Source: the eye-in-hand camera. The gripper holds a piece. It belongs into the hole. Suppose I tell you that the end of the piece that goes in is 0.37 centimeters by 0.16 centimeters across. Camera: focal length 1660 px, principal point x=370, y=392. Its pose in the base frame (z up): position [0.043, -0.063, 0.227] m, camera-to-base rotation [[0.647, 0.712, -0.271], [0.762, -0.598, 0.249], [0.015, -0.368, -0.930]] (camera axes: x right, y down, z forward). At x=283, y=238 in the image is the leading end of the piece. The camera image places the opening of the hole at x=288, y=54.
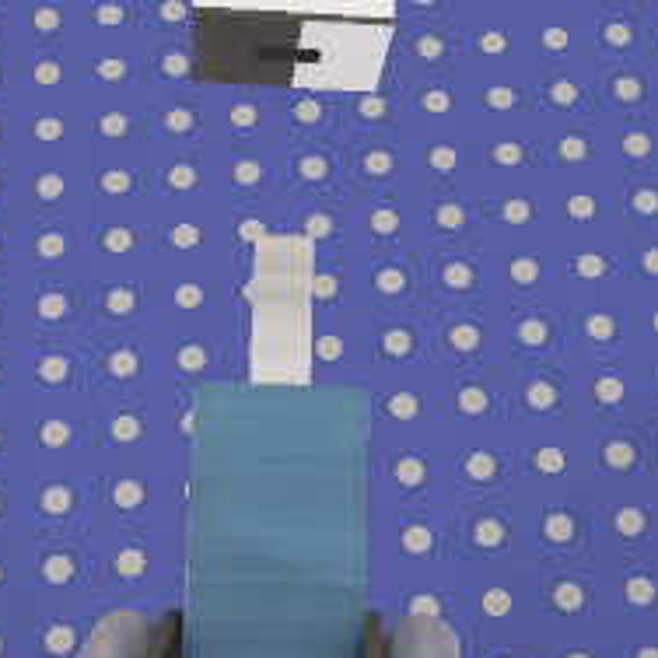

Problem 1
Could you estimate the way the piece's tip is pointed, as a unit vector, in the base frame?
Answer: [-0.75, 0.65, 0.15]
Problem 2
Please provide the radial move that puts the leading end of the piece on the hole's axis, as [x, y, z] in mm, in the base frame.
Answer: [0.3, -0.1, 1.9]
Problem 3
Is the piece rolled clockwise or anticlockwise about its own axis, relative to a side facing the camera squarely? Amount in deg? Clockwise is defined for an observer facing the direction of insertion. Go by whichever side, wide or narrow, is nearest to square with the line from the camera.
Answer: Hard to tell from this view: somewhere between 12.0° clockwise and 16.0° anticlockwise. I'd look again from closer, or from another side.
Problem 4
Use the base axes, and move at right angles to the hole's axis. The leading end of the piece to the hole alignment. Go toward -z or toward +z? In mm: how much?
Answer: +z, 1.9 mm
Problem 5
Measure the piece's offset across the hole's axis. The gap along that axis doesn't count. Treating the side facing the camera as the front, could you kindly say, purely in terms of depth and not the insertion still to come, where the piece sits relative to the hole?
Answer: Behind it
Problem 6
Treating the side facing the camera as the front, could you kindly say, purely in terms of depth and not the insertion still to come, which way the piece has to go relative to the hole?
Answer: Toward the front
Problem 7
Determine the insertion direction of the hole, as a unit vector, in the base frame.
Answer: [-0.75, 0.65, 0.15]
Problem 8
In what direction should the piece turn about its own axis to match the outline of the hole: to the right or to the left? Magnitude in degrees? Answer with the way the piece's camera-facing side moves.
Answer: Unclear from this view: probably between 10.0° left and 19.0° right. I'd look again from closer, or from another side.
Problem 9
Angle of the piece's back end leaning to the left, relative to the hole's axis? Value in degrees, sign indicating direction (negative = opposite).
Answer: 0.0
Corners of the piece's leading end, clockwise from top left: x=255, y=232, x=313, y=235, x=311, y=243, x=253, y=240
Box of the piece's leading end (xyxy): [253, 232, 313, 243]
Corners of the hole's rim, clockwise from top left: x=257, y=46, x=322, y=50, x=319, y=63, x=255, y=59
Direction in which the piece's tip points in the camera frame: [0.01, -0.97, 0.22]
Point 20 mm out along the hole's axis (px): x=281, y=352
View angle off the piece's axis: 71.9°
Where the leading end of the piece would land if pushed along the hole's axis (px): x=287, y=66
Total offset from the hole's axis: 1.9 mm
